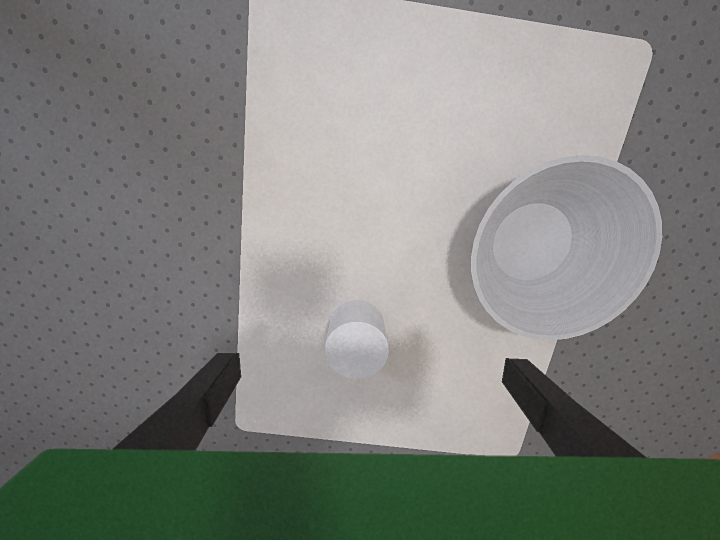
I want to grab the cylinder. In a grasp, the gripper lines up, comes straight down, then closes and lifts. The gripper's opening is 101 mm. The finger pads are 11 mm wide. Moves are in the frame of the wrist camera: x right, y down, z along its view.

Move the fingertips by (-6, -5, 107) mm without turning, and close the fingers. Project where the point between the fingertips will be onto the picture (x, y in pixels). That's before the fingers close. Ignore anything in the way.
(358, 314)

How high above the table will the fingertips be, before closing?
27 mm

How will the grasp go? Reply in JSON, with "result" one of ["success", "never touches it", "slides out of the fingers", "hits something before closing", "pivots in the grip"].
{"result": "slides out of the fingers"}

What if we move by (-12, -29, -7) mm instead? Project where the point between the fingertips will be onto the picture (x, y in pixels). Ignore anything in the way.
(340, 292)

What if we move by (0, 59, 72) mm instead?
(367, 428)
